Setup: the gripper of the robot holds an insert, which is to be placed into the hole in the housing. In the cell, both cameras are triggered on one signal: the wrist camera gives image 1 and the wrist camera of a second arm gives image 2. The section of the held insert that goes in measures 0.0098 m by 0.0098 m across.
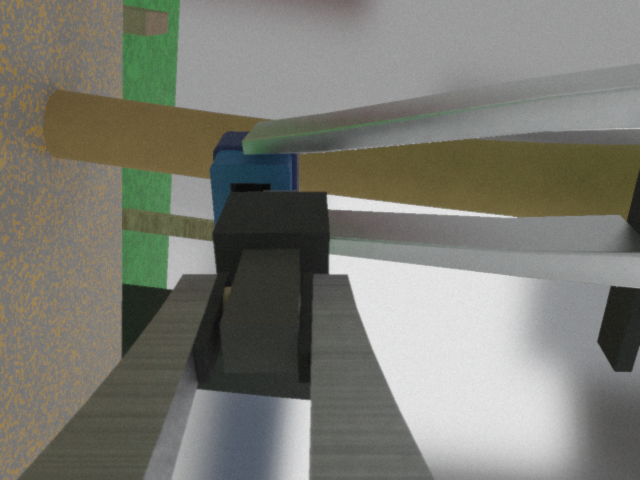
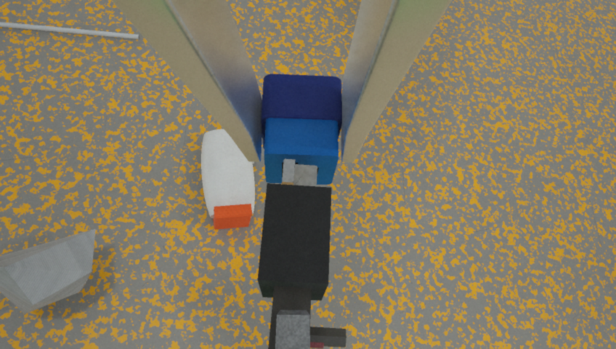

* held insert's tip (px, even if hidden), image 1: (282, 206)
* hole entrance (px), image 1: (251, 201)
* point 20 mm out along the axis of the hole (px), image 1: (241, 234)
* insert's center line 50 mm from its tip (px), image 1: (267, 303)
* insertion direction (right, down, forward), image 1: [0.00, -0.47, 0.88]
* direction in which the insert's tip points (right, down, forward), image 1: [-0.01, -0.43, 0.90]
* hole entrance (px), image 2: (300, 170)
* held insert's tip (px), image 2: (300, 167)
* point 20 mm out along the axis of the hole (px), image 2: (299, 231)
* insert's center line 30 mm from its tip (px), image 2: (294, 267)
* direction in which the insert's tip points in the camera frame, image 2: [0.05, -0.91, 0.42]
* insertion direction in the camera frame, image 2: [0.01, -0.91, 0.41]
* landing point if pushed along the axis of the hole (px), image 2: (300, 157)
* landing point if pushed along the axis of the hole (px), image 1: (282, 201)

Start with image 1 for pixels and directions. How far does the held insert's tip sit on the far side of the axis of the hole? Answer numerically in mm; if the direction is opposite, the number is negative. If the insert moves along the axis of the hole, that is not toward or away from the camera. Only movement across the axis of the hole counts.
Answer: -2

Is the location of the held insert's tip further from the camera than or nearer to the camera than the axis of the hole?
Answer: nearer

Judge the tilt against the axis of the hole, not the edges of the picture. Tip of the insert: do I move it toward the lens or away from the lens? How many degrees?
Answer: Toward the lens, 3°

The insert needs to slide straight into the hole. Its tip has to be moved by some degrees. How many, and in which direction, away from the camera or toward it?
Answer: 3 degrees, toward the camera.

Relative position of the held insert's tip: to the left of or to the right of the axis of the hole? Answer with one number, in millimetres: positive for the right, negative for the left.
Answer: 9

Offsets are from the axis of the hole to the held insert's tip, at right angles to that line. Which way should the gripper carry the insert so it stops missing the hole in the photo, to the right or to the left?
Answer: It should carry it to the left.
